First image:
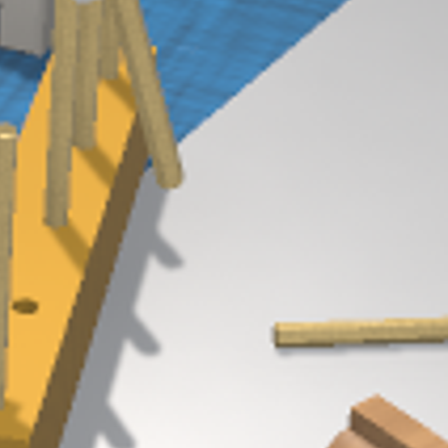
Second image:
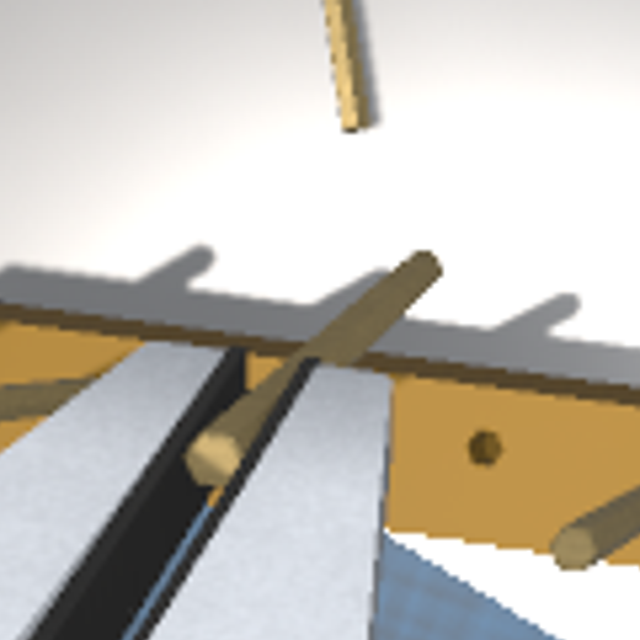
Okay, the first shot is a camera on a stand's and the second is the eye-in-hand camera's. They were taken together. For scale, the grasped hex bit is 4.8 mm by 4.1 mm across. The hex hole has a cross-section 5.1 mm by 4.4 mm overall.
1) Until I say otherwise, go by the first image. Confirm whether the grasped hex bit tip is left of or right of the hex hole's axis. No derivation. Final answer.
Right
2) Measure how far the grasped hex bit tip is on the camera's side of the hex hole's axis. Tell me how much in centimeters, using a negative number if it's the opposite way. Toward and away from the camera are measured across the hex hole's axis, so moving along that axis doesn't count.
0.36
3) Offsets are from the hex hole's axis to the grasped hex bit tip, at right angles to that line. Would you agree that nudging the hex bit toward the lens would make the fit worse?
Yes
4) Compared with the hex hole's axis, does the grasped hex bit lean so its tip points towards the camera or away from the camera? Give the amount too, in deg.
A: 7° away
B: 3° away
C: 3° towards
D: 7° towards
A
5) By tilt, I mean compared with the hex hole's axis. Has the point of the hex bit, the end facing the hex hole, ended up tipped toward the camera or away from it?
Away from it
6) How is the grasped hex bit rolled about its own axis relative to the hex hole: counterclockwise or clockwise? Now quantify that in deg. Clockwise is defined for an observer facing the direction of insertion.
Hard to tell from this view: probably between 23° clockwise and 13° counterclockwise. I'd look again from closer, or from another side.
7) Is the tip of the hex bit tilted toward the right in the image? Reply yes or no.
yes
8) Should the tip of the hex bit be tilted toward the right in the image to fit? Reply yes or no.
no
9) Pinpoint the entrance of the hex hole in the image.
(25, 306)
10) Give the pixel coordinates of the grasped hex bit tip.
(171, 182)
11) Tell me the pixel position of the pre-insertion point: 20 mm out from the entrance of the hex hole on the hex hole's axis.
(30, 209)
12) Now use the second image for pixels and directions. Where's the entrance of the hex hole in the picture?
(484, 448)
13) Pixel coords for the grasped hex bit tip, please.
(424, 267)
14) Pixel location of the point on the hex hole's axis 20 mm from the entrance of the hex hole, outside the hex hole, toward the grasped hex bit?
(424, 467)
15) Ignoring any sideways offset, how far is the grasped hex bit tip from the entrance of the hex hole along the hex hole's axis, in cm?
2.95 cm
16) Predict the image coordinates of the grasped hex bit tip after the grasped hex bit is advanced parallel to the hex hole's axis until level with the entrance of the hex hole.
(512, 270)
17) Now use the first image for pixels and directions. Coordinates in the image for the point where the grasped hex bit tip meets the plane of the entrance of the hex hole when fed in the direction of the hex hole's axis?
(160, 327)
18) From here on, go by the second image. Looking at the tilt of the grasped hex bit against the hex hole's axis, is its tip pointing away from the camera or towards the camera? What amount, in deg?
Away, 5°
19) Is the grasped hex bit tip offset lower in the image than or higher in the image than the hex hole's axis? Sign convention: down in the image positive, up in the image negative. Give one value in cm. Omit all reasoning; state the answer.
-2.29
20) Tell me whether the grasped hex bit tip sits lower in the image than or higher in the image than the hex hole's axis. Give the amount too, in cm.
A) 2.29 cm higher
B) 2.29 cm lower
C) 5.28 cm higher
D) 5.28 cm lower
A
